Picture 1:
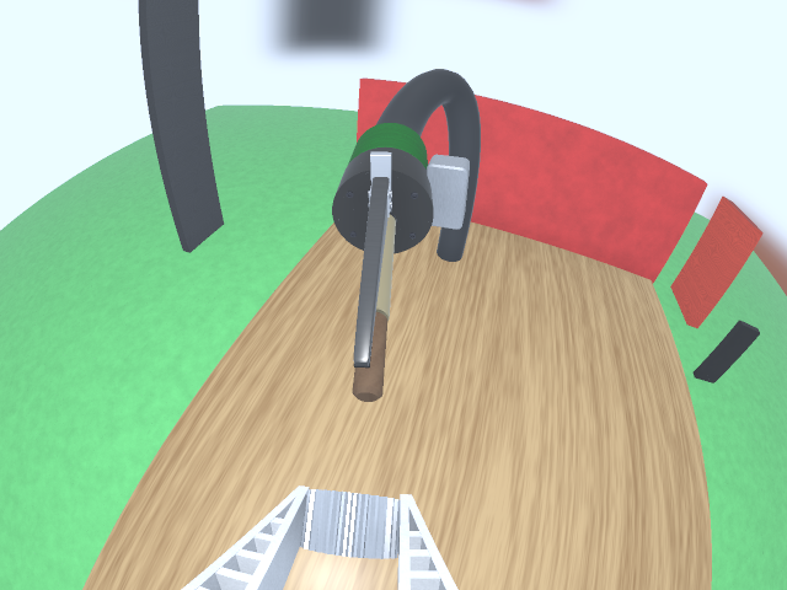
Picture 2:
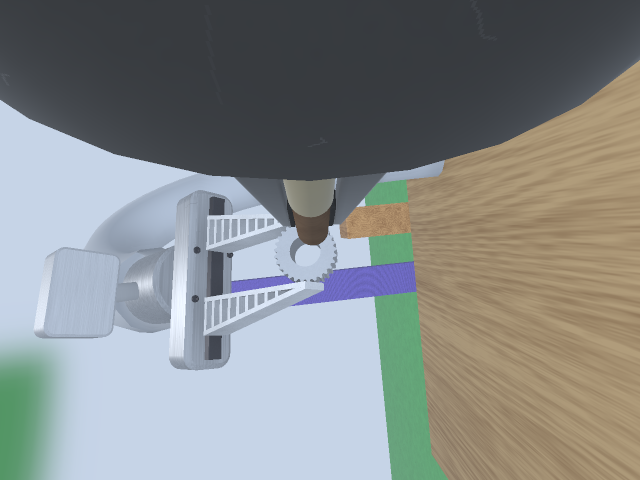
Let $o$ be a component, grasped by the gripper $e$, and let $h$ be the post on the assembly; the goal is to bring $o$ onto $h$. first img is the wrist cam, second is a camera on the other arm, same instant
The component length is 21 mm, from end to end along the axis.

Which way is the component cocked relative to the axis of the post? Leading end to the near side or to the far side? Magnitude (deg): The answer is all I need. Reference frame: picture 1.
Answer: near side, 4 degrees
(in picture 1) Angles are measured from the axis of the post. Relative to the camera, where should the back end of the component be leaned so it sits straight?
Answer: Toward the camera
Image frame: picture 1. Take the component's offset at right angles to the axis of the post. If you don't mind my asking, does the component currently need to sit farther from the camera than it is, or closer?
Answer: farther
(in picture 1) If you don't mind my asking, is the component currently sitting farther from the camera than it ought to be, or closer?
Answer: closer
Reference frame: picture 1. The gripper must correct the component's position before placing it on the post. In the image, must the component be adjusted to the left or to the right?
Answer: To the right
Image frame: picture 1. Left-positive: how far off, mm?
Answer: 1 mm
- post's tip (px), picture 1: (367, 397)
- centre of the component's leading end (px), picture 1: (354, 497)
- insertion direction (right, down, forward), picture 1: [0.03, -0.73, 0.68]
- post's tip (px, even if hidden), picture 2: (312, 231)
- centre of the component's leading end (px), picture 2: (305, 251)
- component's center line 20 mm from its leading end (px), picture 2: (308, 257)
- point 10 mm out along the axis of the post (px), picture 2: (313, 237)
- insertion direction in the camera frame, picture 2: [0.00, -0.23, -0.97]
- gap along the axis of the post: 44 mm
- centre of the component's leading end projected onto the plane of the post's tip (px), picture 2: (301, 229)
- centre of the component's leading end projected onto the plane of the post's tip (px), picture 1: (363, 392)
